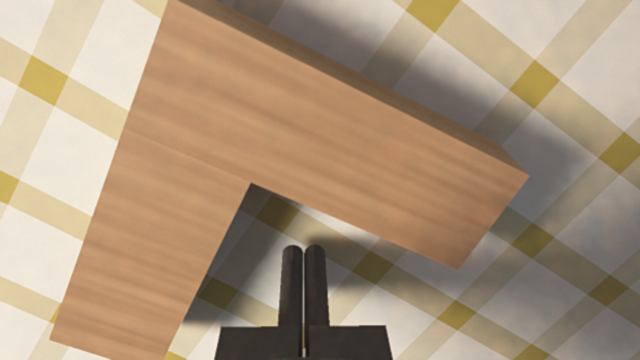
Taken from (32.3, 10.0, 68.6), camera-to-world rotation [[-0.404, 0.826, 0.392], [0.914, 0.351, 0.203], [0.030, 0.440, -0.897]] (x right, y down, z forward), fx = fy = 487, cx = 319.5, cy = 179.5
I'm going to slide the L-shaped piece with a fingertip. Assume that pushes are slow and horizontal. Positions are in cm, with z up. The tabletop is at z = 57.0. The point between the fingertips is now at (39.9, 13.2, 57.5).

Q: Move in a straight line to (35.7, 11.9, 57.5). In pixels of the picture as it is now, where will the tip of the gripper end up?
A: (322, 121)

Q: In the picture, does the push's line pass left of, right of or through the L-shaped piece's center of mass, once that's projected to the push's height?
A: Right of it

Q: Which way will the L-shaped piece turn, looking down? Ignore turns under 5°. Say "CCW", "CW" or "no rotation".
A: CCW
